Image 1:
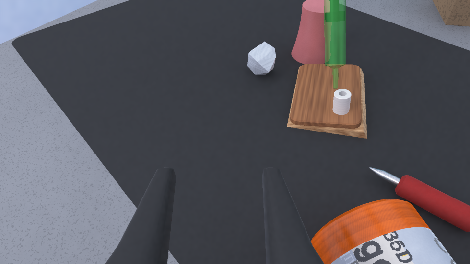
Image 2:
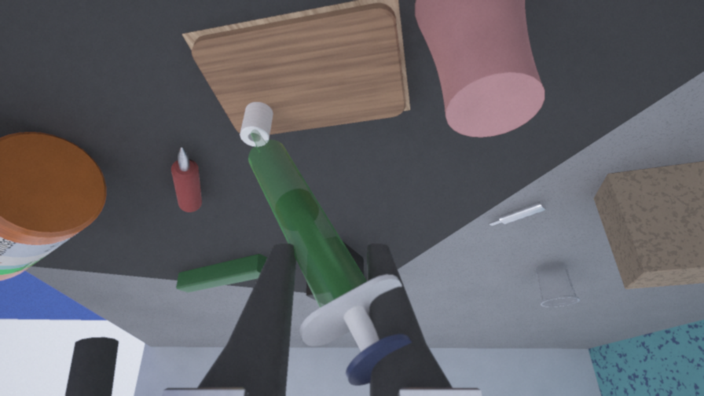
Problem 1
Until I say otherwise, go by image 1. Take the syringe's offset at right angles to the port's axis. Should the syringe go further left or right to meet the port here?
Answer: right
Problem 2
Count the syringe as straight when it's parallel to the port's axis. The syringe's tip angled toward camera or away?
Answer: toward
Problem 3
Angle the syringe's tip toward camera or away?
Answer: away
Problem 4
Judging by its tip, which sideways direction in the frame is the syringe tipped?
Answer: Right
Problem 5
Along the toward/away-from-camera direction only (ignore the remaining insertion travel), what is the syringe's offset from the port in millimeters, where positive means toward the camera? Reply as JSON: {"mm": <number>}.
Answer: {"mm": -2.4}
